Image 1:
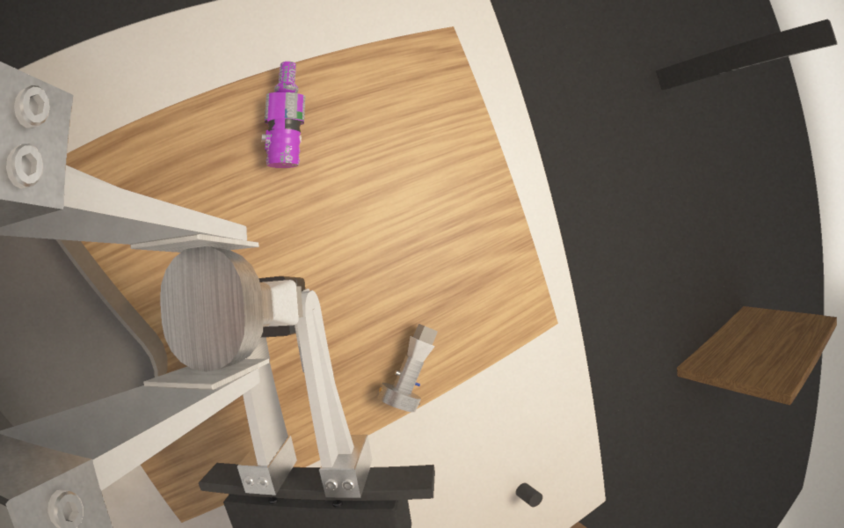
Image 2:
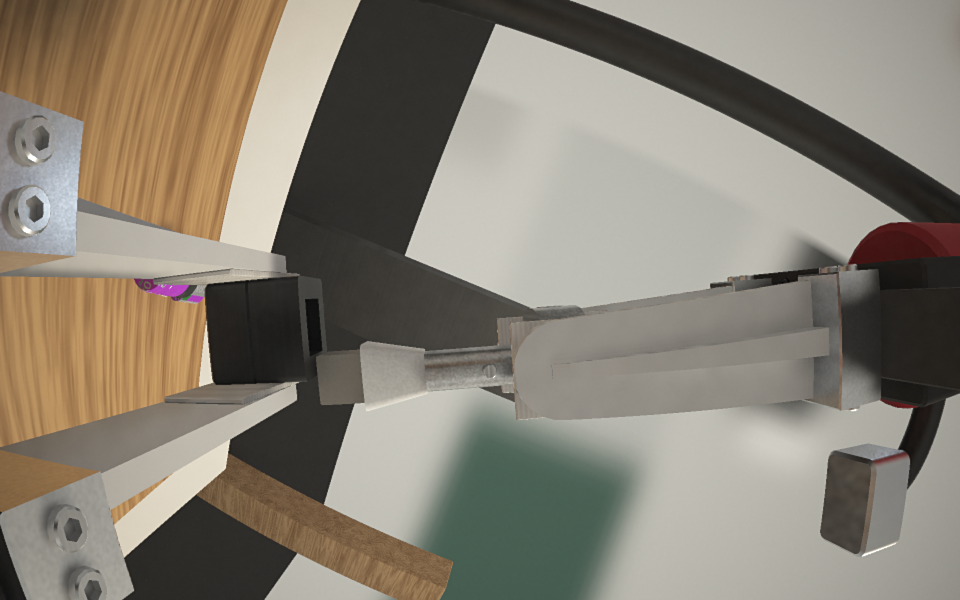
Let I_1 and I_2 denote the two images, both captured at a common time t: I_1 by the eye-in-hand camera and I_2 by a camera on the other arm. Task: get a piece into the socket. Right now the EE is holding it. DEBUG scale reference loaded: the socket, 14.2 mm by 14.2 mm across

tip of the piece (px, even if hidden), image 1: (288, 302)
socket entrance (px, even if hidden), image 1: (260, 307)
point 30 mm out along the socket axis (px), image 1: (225, 310)
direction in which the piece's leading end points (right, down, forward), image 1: [0.08, 0.06, 1.00]
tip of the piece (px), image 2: (323, 377)
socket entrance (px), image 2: (314, 326)
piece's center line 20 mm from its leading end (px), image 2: (398, 372)
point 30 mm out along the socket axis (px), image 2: (429, 318)
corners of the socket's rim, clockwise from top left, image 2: (305, 298), (318, 298), (322, 350), (309, 356)
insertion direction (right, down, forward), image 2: [-0.99, 0.07, -0.09]
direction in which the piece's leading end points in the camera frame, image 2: [-0.99, 0.07, -0.09]
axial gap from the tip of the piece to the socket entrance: 1 mm
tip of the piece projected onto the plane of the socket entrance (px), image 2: (320, 377)
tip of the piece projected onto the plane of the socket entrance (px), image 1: (289, 302)
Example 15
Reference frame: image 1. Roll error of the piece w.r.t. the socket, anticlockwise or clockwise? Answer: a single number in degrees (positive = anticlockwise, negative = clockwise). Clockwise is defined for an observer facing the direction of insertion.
-0.9
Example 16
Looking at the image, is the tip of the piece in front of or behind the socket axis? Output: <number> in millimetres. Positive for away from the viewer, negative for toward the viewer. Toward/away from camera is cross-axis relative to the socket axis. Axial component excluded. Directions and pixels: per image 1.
-14
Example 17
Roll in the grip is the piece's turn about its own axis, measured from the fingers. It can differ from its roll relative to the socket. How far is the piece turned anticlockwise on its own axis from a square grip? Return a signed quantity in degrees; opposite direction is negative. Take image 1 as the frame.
0.0
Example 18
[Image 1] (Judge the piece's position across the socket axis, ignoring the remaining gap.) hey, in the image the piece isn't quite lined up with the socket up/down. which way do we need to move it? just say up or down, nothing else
down
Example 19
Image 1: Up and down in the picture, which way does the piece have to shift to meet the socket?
Down
